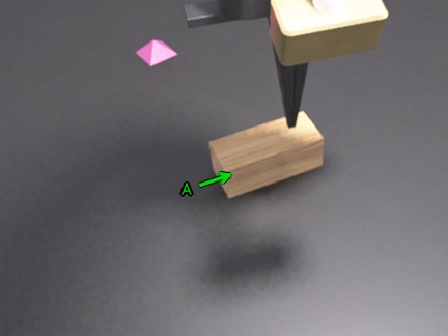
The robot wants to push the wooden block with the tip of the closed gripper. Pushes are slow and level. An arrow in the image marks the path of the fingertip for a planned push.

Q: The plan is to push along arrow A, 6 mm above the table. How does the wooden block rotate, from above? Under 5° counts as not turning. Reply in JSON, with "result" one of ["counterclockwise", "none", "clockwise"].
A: {"result": "none"}

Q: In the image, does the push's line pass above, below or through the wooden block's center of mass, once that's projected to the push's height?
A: Through it

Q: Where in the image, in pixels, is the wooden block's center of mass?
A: [266, 153]

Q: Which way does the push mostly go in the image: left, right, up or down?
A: right

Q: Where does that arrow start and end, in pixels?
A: From [200, 184] to [229, 175]
